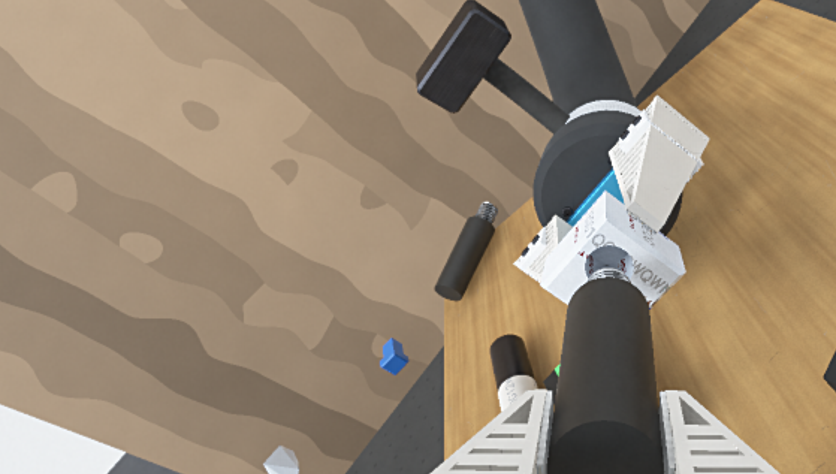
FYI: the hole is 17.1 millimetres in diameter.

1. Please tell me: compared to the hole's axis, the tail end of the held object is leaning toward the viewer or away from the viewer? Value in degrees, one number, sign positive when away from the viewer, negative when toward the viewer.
-7

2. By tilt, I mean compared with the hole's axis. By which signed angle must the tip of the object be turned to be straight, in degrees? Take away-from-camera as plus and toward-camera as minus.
-7°

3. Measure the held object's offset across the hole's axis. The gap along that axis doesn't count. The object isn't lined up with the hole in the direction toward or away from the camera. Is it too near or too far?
Too far

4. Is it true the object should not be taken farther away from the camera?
Yes

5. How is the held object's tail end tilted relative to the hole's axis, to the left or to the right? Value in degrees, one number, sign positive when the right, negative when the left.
-1

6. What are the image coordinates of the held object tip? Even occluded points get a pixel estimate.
(608, 288)

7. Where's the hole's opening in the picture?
(609, 267)

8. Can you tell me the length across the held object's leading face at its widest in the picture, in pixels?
44 px

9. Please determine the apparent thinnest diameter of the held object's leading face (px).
41 px

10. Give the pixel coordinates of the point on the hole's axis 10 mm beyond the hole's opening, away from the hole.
(609, 282)

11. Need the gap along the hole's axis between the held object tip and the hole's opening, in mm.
11.6 mm

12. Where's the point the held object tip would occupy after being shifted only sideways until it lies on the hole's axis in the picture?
(609, 284)

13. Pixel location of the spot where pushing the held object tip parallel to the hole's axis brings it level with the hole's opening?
(608, 271)

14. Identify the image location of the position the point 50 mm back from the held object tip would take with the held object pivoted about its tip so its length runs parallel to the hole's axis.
(610, 393)
